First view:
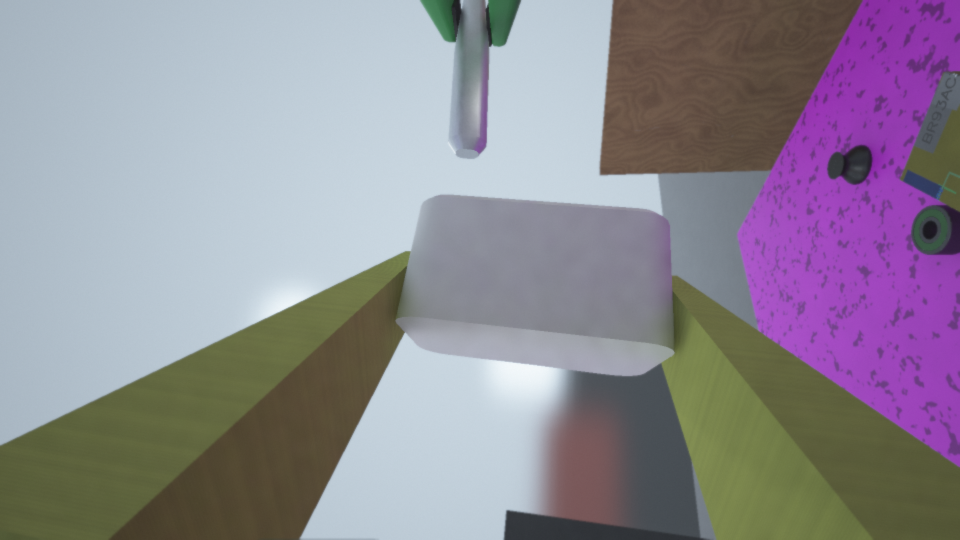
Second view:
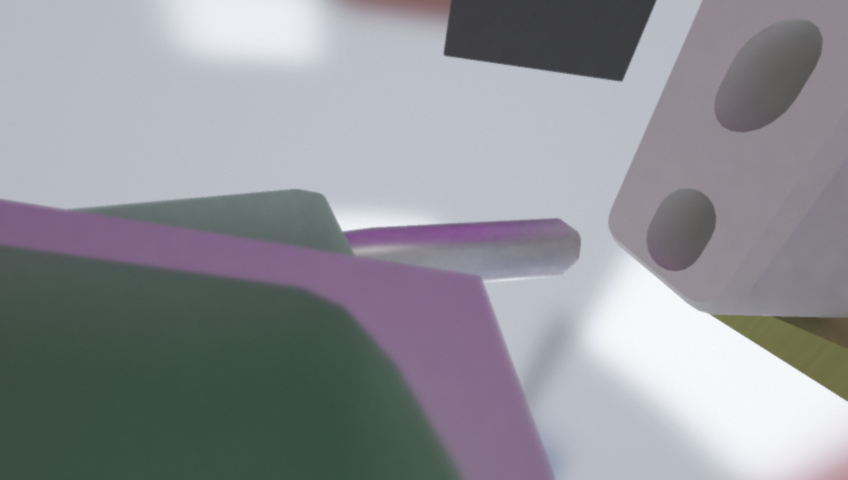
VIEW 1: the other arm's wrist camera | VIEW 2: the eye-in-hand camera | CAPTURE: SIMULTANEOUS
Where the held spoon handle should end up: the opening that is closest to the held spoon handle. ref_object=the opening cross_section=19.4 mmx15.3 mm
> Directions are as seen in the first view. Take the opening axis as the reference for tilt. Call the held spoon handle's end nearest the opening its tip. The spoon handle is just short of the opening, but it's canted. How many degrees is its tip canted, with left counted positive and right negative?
-6°
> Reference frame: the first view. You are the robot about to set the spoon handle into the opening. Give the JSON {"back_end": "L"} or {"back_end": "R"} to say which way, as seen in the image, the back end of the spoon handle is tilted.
{"back_end": "L"}
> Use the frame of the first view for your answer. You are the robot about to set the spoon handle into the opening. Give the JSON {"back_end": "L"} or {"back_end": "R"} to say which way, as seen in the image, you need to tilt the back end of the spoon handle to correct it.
{"back_end": "R"}
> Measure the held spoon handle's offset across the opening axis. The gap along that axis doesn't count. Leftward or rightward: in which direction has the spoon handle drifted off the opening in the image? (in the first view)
Leftward
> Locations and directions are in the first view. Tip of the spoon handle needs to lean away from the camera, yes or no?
No
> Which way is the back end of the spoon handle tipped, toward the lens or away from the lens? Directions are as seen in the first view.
Toward the lens
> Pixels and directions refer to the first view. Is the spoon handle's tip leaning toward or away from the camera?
It's leaning away from the camera.
